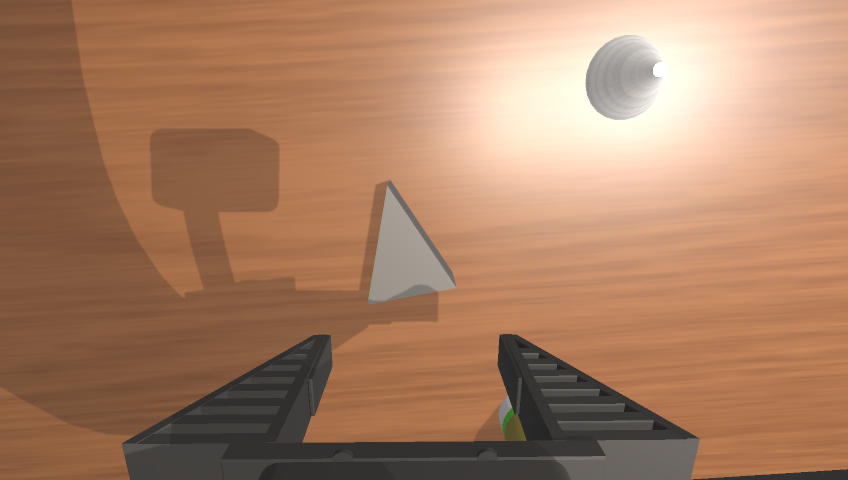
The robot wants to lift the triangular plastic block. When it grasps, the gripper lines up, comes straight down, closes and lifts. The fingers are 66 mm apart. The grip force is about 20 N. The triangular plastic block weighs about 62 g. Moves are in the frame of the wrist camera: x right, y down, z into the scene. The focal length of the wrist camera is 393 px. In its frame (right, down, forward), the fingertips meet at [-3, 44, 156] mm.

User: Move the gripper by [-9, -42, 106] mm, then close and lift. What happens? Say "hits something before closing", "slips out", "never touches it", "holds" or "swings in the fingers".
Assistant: holds

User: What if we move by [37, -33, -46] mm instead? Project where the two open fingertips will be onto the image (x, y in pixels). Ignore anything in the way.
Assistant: [426, 279] and [660, 279]

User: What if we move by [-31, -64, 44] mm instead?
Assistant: [291, 200] and [421, 200]

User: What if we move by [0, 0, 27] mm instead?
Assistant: [345, 334] and [487, 333]

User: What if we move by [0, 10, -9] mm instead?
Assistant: [326, 383] and [502, 382]
